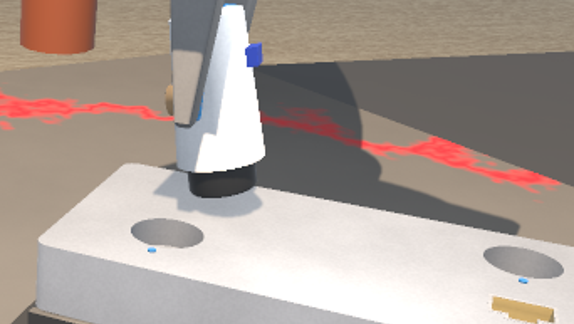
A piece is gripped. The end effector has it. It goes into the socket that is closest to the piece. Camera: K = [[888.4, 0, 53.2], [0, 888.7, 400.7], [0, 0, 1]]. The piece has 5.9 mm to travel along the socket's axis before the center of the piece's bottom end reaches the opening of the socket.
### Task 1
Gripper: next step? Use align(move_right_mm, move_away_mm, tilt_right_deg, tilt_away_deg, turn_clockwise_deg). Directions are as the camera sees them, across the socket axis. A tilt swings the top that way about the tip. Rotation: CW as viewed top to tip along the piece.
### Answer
align(-12.0, -19.0, 14, -2, 0)

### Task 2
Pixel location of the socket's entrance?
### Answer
(167, 233)

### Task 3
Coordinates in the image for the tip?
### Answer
(223, 187)

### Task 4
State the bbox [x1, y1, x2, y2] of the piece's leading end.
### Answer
[191, 176, 255, 198]

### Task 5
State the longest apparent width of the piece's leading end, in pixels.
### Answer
65

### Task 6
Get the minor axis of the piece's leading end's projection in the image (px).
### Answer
20

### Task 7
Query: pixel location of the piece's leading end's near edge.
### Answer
(222, 197)

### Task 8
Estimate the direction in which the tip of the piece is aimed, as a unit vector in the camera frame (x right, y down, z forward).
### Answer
[0.19, 0.85, 0.49]

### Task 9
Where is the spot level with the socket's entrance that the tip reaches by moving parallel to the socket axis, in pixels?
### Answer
(219, 209)

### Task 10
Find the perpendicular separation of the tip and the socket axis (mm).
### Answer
22.5
